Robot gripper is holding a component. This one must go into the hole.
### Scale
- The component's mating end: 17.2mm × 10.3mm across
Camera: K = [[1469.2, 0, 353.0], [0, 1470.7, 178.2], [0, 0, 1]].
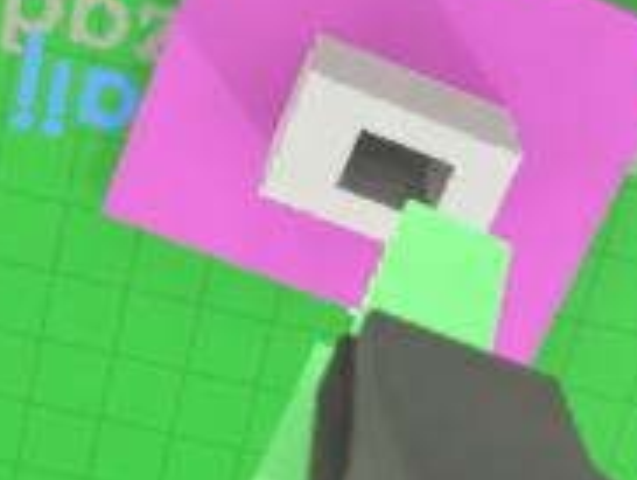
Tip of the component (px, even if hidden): (447, 248)
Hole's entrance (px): (395, 176)
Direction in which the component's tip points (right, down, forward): [0.17, -0.31, 0.94]
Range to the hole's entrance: 28.2 cm
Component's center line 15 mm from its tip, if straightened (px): (451, 286)
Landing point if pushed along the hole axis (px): (434, 139)
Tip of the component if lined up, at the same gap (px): (398, 292)

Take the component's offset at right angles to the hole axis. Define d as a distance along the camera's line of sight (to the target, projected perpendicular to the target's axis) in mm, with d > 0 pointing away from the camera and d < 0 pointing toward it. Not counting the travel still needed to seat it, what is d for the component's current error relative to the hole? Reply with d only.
-6.8

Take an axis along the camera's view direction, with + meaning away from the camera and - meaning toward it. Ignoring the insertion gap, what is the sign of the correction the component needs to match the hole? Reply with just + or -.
+

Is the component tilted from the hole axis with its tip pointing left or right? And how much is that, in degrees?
9 degrees right

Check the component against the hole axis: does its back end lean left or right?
Left

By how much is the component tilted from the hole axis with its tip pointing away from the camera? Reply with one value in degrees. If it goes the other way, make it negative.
1
